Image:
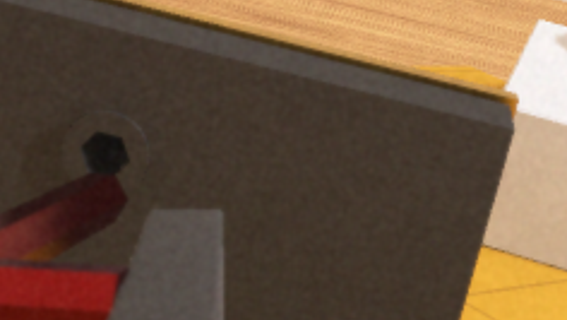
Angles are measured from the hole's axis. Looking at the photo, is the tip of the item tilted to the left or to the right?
To the right.

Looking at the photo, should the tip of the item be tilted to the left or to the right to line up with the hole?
To the left.

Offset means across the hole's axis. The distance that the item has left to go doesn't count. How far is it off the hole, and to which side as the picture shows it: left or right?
4 mm to the right

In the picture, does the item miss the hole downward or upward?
It misses upward in the picture.

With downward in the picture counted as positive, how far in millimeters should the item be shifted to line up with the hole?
+1 mm

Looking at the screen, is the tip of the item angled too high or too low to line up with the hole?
Too low

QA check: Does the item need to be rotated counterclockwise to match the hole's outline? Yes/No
No

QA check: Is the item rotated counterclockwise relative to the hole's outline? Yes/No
Yes
